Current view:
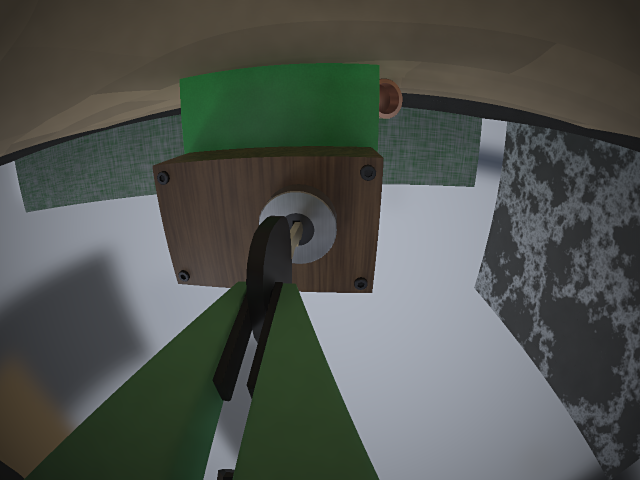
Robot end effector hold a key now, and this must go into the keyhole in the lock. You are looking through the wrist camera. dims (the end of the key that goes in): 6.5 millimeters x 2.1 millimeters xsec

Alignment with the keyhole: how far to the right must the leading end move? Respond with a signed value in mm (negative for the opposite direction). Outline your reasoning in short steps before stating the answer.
Leading end at (299, 228), keyhole at (296, 229)
Gap along the axis ≈ 1.4 mm
Pushed straight in, it lands at (300, 227)
Its miss has a component of 2.5 px to the right
Scale that way ≈ 2.85 px/mm
Offset = 2.5 / 2.85 = 0.9 mm
=> -0.9
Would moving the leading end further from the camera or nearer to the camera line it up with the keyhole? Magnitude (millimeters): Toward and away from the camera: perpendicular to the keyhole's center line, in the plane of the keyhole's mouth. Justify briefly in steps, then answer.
Leading end at (299, 228), keyhole at (296, 229)
Gap along the axis ≈ 1.4 mm
Pushed straight in, it lands at (300, 227)
Its miss has a component of 3.8 px nearer to the camera
Scale that way ≈ 2.61 px/mm
Offset = 3.8 / 2.61 = 1.5 mm
=> 1.5 mm further
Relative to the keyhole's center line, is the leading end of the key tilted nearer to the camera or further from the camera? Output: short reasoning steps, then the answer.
If it were straight, the key would be seen about 24° from end-on
It's seen about 20° from end-on
Its back end leans 24 - 20 = 4° nearer to the camera, so its leading end points further from the camera
=> Further
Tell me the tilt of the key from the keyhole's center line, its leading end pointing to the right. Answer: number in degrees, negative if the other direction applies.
+4
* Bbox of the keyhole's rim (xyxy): [292, 220, 300, 239]
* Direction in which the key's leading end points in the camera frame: [0.09, -0.34, 0.94]
